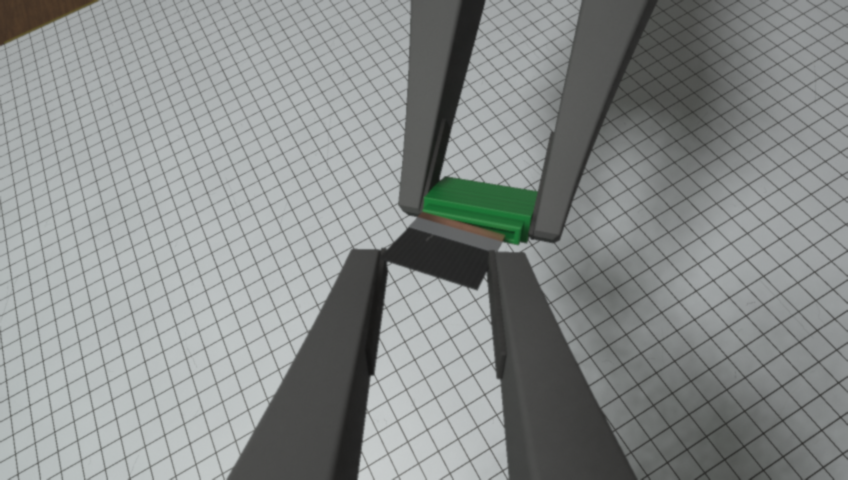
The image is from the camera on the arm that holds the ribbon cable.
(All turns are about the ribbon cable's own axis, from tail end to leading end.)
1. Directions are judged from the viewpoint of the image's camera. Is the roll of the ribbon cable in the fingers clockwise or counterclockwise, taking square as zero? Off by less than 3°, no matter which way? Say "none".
Clockwise
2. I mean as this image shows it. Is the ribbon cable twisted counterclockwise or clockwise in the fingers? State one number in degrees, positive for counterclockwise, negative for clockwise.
-8
